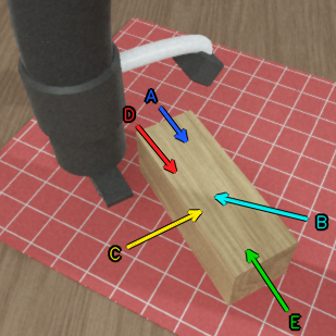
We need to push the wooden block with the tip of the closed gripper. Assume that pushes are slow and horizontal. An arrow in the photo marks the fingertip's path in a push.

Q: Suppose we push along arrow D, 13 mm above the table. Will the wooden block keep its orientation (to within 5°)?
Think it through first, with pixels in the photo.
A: The push goes from (138, 126) to (174, 170).
In the photo, it goes mostly down.
The center of mass is at (208, 201). Projected to the push's height, it's at (207, 211).
The push's line passes through the center of mass.
Pushing down, through the center of mass, slides it with almost no turn.
Answer: Yes.
